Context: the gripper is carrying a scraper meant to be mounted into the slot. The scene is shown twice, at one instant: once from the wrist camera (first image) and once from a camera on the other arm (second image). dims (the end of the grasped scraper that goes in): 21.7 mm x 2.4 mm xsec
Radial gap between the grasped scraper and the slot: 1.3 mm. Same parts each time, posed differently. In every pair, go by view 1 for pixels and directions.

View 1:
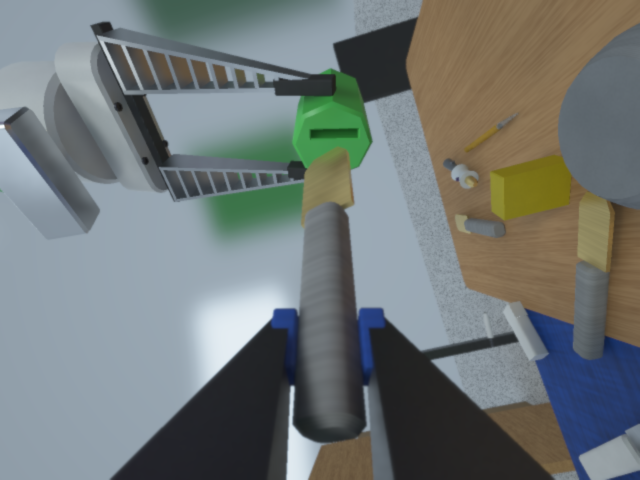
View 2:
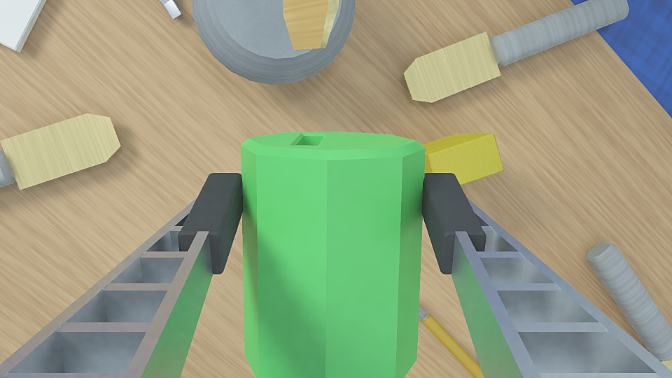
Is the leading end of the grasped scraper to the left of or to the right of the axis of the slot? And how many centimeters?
Left, 0.44 cm
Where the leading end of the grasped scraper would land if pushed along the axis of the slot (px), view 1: (326, 134)

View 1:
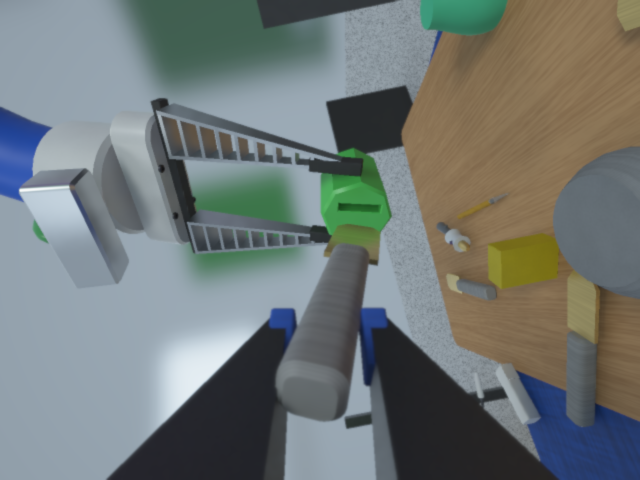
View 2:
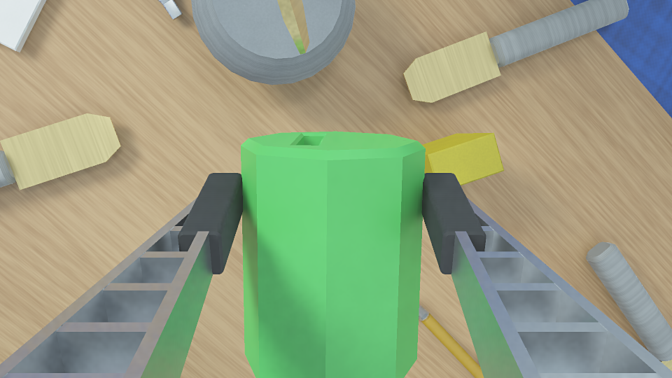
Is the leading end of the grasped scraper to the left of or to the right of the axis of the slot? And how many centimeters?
Left, 0.18 cm
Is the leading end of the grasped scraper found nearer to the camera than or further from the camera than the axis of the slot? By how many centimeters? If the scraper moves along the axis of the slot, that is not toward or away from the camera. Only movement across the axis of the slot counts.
Nearer, 0.15 cm
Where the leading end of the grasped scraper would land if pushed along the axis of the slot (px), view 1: (356, 206)

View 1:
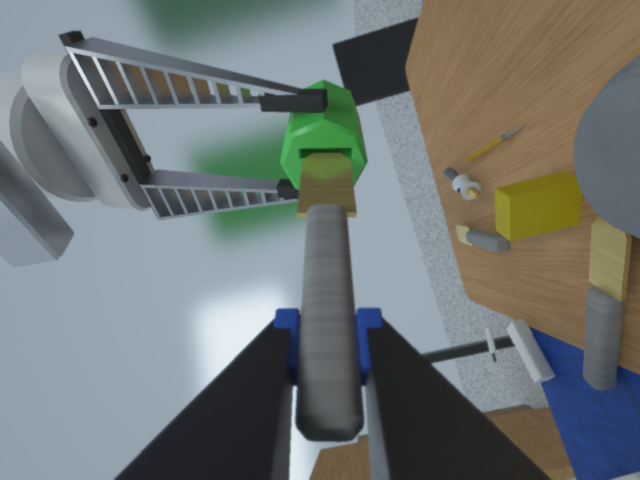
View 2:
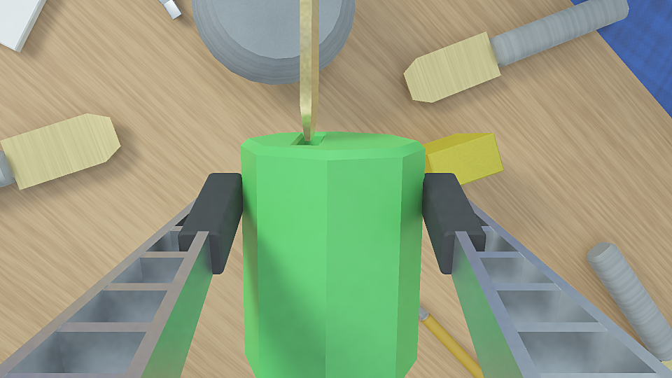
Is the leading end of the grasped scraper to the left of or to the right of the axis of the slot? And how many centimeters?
0.00 cm
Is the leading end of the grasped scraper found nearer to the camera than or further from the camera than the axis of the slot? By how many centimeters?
0.00 cm
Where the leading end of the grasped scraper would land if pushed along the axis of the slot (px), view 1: (326, 154)

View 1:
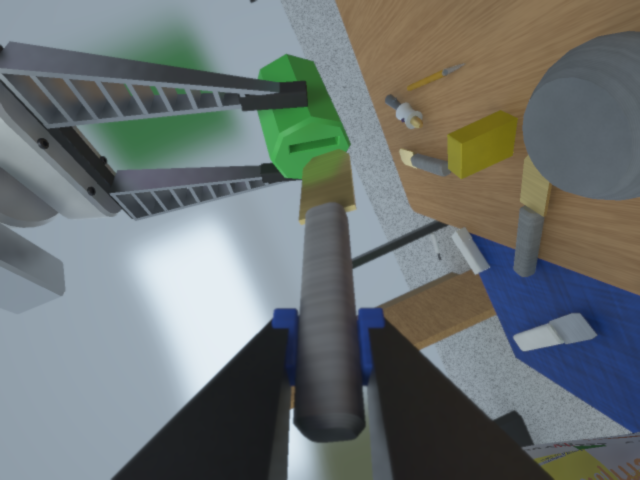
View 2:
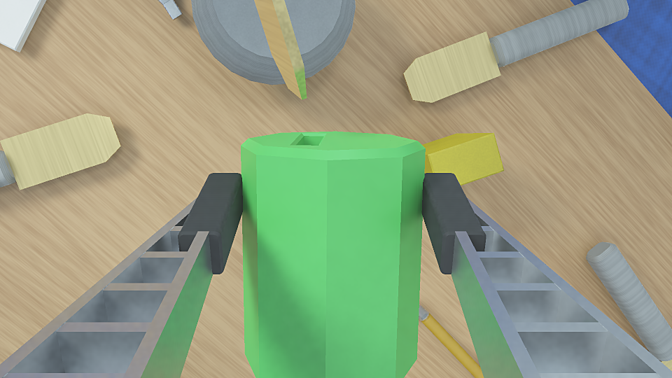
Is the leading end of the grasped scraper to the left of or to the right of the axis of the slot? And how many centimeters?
Right, 0.38 cm
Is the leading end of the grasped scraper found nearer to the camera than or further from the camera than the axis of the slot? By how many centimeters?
Nearer, 0.23 cm
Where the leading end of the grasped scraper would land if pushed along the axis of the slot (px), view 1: (320, 139)

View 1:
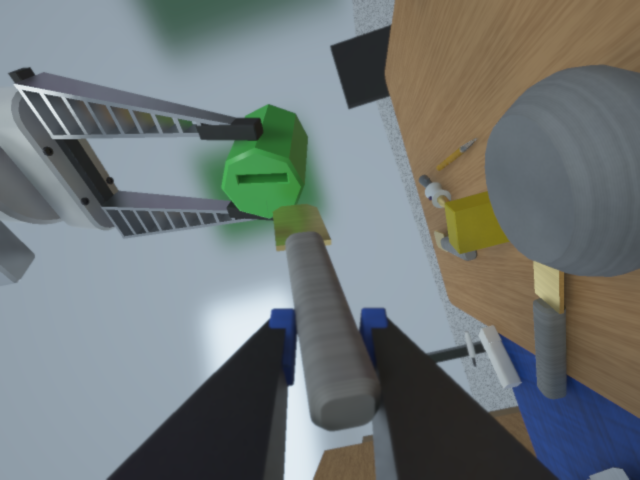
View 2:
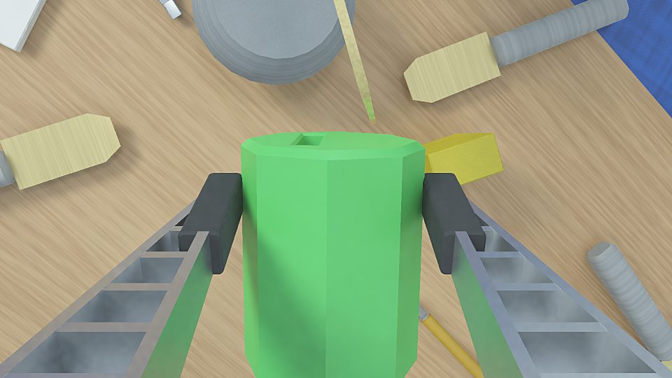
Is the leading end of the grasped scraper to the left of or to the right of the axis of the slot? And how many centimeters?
Right, 1.73 cm
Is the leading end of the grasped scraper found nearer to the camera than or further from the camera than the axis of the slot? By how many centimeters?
Further, 1.04 cm
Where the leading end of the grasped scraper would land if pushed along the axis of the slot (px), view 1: (294, 202)

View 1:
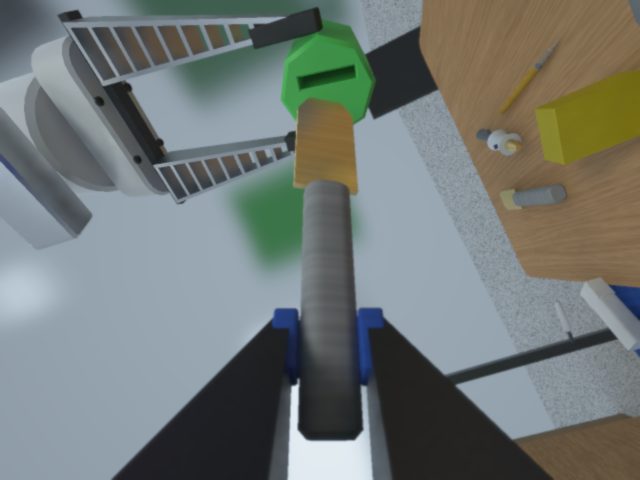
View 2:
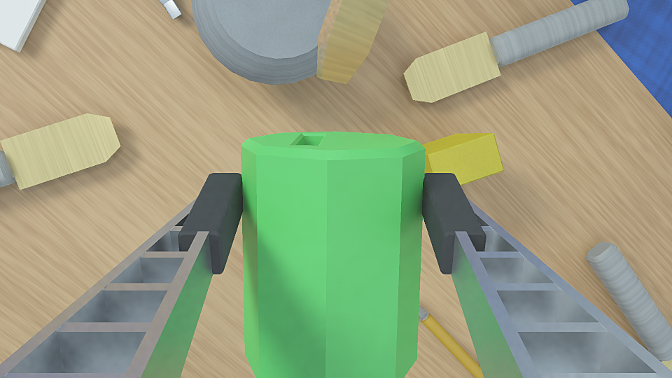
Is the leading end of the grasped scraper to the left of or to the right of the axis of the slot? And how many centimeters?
Left, 0.08 cm
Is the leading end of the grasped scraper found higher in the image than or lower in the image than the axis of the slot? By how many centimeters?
Lower, 0.53 cm
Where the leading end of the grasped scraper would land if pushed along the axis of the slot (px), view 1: (325, 91)
